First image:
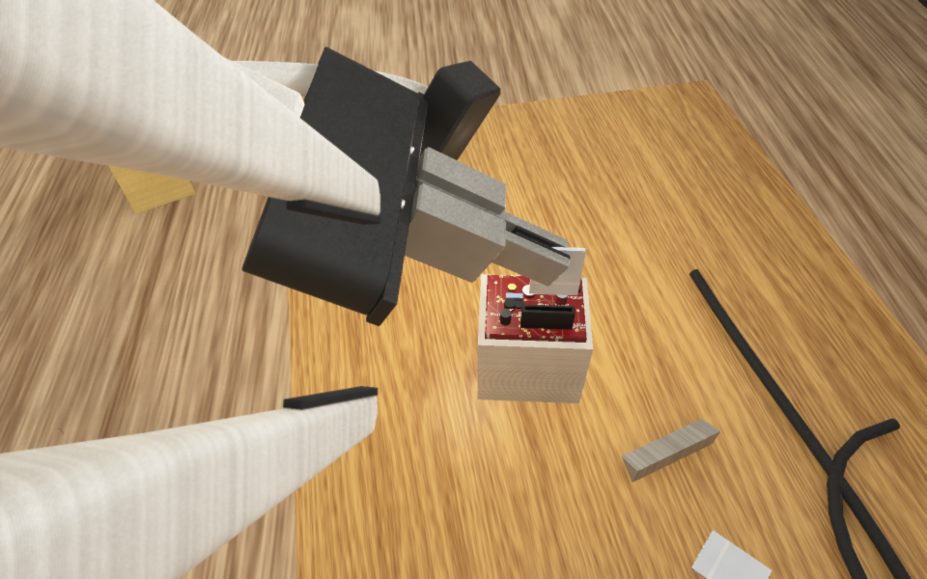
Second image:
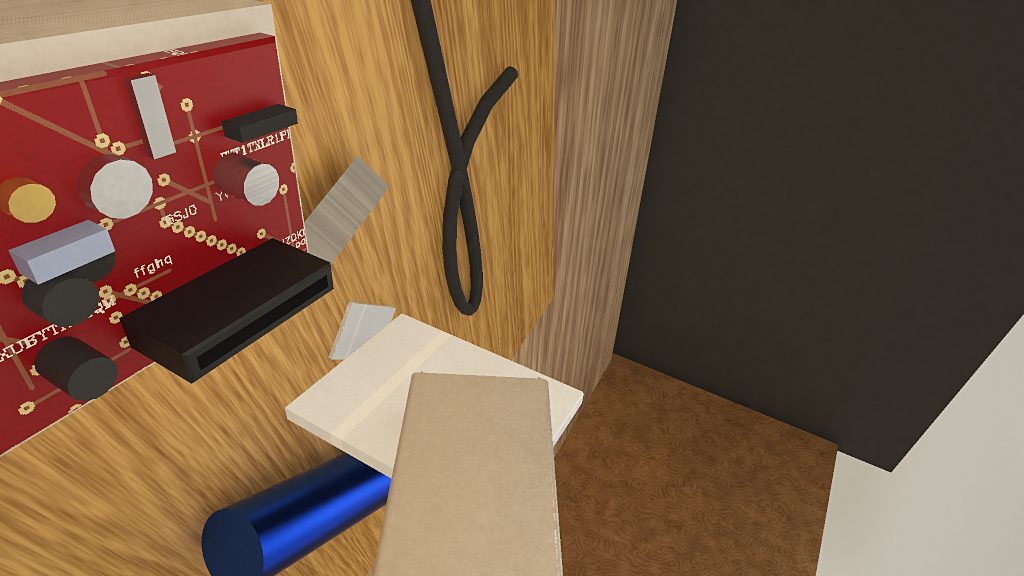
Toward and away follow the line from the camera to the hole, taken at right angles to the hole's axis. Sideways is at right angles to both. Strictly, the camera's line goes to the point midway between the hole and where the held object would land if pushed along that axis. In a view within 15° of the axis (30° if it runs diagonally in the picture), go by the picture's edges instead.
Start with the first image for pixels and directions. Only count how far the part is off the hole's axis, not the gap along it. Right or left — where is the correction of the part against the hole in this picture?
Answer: Left

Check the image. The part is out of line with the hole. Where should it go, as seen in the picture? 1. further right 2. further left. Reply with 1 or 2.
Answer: 2

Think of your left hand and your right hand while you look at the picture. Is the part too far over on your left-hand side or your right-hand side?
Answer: It's too far over on the right-hand side.

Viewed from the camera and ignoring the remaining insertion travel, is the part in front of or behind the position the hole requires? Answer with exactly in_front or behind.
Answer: in_front
